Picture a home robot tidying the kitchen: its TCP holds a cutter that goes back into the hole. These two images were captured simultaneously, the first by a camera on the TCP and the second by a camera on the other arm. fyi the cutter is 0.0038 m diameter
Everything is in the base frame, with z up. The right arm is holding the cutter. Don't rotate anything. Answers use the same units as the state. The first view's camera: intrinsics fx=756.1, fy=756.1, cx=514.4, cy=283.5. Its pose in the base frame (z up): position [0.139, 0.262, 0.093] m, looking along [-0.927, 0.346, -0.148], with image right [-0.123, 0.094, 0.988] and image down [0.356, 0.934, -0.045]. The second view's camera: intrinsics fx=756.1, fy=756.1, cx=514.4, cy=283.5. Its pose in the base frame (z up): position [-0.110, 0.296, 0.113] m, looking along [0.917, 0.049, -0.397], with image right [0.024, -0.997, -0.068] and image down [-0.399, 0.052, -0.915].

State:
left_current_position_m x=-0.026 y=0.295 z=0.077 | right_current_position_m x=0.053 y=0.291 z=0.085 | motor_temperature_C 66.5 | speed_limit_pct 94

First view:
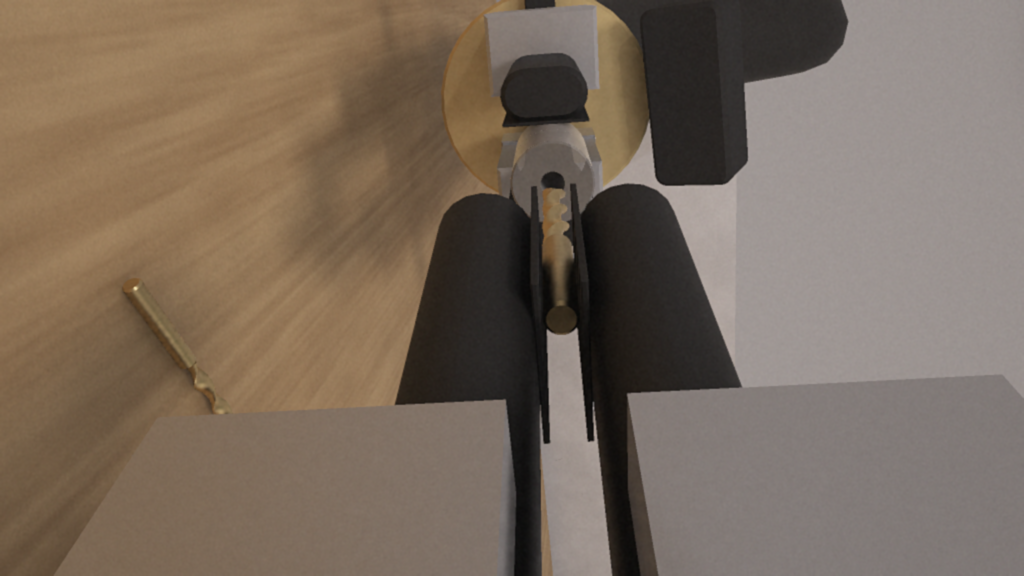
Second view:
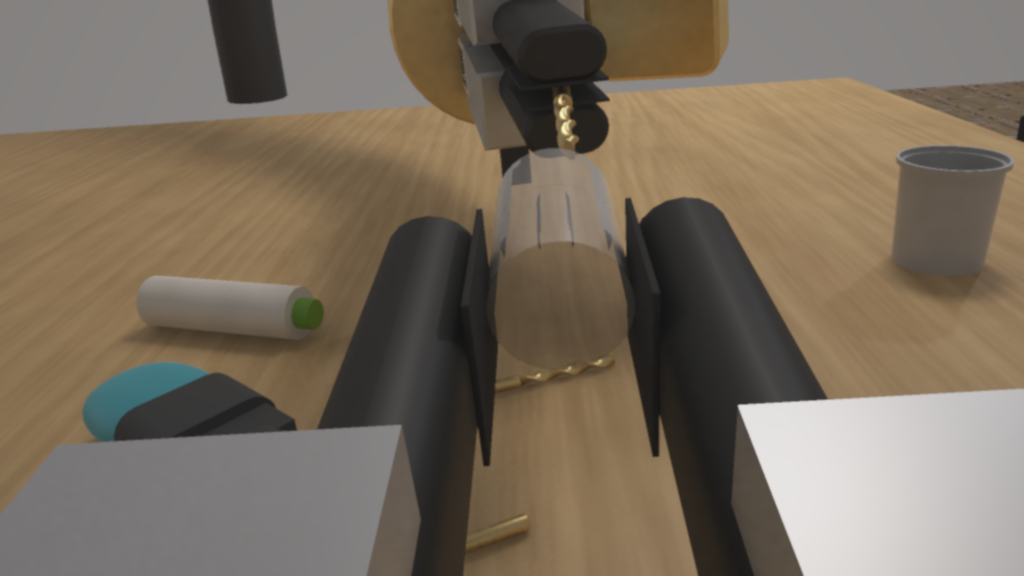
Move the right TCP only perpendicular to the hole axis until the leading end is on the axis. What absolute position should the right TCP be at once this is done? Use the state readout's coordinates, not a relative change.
x=0.053 y=0.294 z=0.085

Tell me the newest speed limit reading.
94%
